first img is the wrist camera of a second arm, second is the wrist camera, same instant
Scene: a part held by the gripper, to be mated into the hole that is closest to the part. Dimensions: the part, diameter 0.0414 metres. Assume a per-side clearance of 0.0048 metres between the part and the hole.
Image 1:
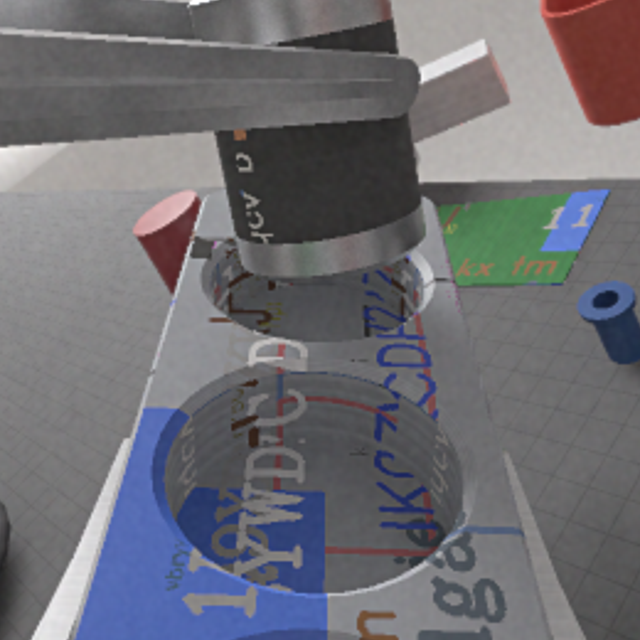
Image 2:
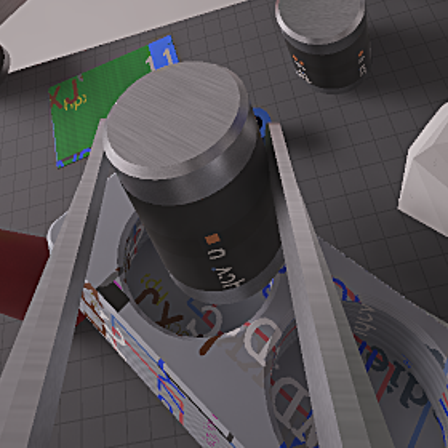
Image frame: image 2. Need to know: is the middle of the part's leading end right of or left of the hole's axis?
right
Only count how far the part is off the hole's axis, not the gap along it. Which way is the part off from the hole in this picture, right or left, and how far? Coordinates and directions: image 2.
Right, 9.0 mm
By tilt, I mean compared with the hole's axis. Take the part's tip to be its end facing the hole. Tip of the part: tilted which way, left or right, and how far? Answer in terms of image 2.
17° to the right
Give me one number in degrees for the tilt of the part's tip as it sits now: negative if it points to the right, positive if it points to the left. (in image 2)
-17°
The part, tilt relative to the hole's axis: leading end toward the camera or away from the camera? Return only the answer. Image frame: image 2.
away
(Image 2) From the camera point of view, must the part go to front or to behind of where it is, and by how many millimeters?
To behind, 1.9 mm
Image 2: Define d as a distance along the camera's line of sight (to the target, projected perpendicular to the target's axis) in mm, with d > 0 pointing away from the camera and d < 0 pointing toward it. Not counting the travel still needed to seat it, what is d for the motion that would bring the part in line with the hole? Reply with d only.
1.9
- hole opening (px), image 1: (317, 273)
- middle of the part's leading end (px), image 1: (334, 252)
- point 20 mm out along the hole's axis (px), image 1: (319, 197)
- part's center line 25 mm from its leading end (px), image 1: (314, 143)
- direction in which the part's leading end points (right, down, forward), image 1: [0.18, 0.96, 0.21]
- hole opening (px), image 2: (199, 251)
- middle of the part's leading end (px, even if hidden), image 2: (227, 240)
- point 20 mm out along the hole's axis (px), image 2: (200, 213)
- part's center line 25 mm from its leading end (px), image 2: (206, 191)
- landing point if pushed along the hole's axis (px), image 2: (225, 259)
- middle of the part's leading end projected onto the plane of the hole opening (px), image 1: (333, 292)
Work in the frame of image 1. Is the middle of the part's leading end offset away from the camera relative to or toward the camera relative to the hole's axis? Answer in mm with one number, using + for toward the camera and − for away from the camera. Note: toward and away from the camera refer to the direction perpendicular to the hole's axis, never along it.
+8.3
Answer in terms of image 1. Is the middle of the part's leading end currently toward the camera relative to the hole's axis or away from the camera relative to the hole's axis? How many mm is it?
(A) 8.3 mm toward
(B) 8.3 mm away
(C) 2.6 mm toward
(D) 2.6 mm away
A
